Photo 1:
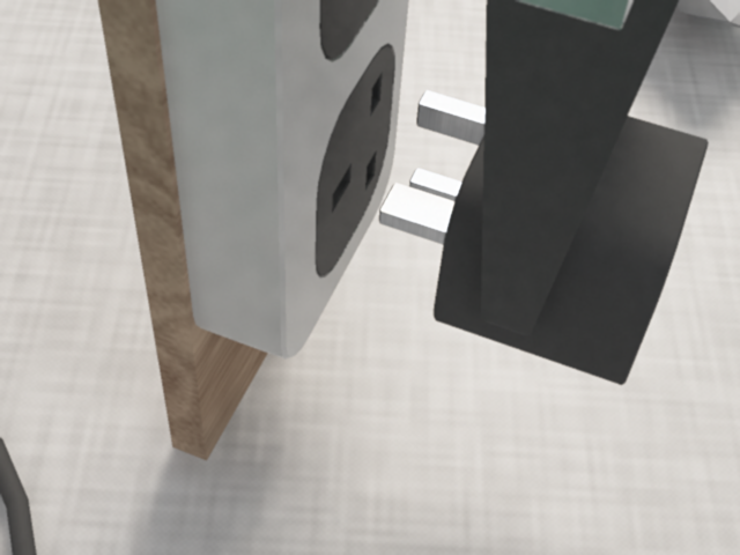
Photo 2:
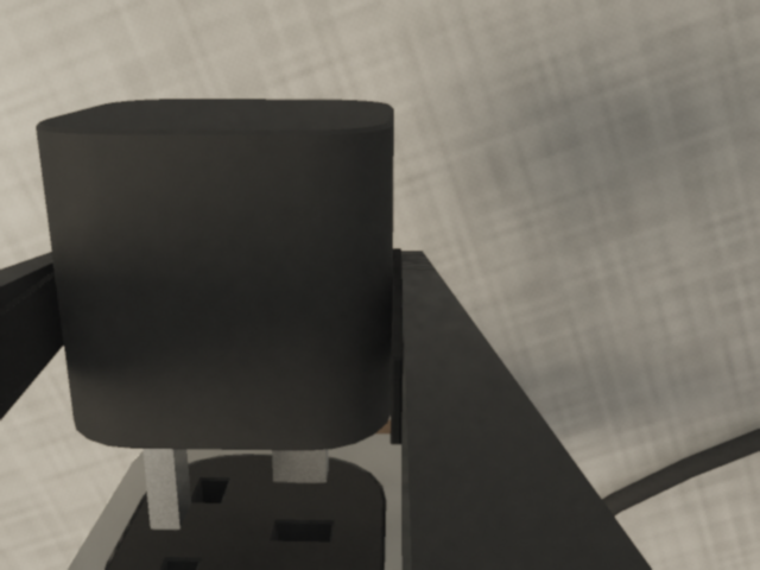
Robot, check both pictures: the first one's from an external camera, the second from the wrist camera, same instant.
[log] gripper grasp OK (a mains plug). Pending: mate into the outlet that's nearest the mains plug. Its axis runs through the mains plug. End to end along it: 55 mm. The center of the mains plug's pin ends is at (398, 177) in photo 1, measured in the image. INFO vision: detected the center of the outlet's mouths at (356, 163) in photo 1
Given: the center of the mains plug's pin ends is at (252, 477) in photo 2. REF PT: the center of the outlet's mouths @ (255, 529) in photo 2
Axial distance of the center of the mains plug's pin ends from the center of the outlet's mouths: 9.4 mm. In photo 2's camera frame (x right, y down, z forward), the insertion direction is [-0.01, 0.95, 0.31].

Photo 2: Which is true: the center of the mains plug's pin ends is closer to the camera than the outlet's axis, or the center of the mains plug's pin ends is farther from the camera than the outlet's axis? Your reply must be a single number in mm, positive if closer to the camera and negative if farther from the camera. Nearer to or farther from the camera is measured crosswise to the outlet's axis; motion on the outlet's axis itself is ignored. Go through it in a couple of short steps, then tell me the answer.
Photo 2: leading end at (252, 477), outlet at (255, 529)
Photo 1: leading end at (398, 177), outlet at (356, 163)
Let g be the gap along the axis, d the offset away from photo 2's camera, and s the offset to the right in photo 2
s ≈ 0.0 mm
In photo 2 it looks 7.8 mm out along the axis: 0.82 g + 0.57 d = 7.8
In photo 1 it looks 0.1 mm across the axis (down is positive): 0.52 d + 0.85 s = 0.1
Solving: g = 9.4 mm, d = 0.2 mm
So: -0.2
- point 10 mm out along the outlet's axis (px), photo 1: (401, 178)
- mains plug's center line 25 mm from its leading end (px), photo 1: (516, 215)
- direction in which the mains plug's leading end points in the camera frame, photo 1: [-0.93, -0.32, 0.20]
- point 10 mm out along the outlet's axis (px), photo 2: (252, 473)
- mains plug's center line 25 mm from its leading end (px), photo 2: (244, 324)
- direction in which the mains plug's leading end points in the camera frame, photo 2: [0.00, 0.95, 0.31]
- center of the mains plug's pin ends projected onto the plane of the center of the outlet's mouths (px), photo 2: (255, 529)
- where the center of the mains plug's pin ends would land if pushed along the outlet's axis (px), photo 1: (356, 163)
